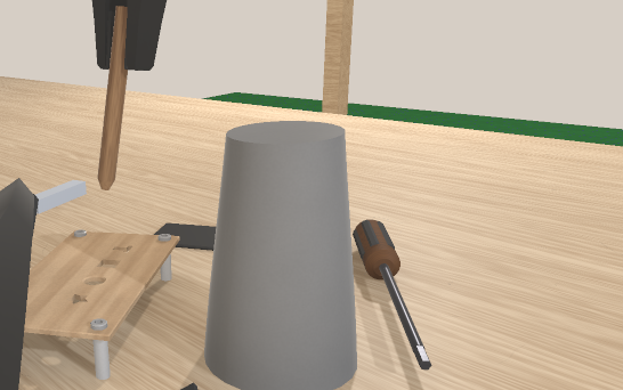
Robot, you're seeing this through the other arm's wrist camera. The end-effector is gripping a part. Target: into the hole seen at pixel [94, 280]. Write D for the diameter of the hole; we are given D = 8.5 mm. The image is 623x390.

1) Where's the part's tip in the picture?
(105, 189)
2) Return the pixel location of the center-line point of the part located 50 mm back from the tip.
(121, 44)
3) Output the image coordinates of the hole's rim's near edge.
(94, 284)
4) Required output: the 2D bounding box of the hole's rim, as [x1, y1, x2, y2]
[83, 276, 104, 284]
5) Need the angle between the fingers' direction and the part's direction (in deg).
5°
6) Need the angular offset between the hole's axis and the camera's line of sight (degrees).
67°
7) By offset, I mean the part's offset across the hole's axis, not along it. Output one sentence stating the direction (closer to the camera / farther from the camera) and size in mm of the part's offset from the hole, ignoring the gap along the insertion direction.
The part is 9.2 mm closer to the camera.
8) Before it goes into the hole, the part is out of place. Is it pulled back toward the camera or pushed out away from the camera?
Pulled back
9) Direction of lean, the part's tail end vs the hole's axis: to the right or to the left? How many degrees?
right, 10°
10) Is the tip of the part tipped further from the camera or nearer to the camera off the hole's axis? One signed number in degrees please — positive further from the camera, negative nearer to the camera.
-3
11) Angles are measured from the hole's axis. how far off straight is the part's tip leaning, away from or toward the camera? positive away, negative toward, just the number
-3°
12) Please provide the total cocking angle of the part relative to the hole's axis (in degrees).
11°
